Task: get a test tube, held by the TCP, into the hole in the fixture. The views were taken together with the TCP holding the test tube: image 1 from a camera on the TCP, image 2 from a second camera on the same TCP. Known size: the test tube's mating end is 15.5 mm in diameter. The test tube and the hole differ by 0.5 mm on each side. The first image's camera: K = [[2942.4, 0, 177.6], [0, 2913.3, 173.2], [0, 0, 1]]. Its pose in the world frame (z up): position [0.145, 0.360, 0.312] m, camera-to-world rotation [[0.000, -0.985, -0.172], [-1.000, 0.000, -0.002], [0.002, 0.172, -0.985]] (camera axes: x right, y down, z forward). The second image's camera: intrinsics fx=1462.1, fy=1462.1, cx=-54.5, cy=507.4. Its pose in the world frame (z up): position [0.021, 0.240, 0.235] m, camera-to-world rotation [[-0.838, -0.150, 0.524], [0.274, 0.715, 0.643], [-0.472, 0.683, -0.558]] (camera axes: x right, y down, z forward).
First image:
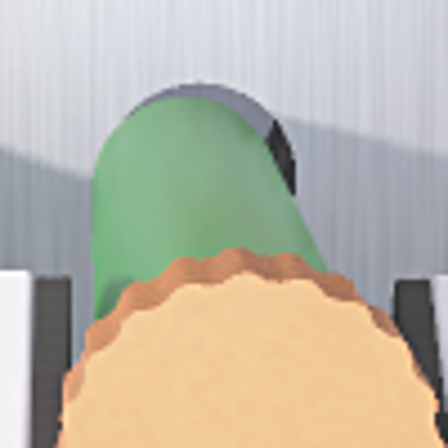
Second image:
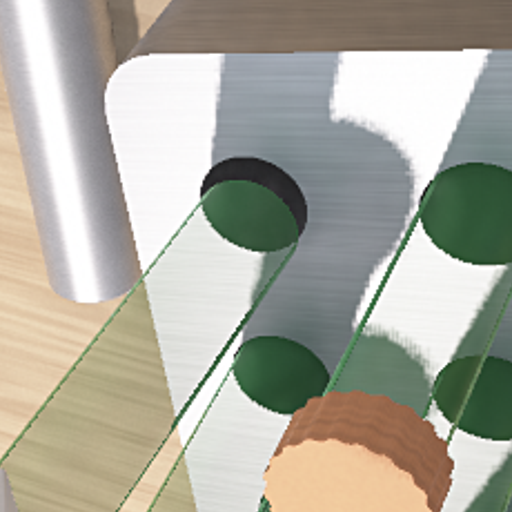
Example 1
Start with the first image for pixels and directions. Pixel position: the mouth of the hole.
(199, 177)
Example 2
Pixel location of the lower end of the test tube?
(184, 186)
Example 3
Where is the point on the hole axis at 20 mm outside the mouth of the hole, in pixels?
(201, 221)
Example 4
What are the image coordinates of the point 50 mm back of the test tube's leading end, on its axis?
(208, 286)
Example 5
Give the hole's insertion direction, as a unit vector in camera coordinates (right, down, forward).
[0.00, -0.17, 0.99]
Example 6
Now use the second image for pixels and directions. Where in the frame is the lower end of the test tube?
(249, 223)
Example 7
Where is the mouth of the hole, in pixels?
(252, 205)
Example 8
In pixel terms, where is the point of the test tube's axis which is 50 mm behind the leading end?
(92, 440)
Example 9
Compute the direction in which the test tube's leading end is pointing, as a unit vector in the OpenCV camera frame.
[0.51, -0.66, 0.55]
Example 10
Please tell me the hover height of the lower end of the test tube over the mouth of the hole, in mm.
2.5 mm
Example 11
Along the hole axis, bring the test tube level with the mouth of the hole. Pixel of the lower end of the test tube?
(256, 213)
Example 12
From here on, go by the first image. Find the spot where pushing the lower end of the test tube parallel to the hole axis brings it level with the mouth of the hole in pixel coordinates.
(184, 181)
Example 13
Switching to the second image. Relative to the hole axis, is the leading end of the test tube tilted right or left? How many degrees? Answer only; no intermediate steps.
Right, 3 deg
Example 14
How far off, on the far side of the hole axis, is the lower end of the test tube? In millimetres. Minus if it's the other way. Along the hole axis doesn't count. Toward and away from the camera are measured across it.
0.9
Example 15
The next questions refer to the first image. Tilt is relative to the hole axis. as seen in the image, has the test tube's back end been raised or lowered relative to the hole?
it's been raised.
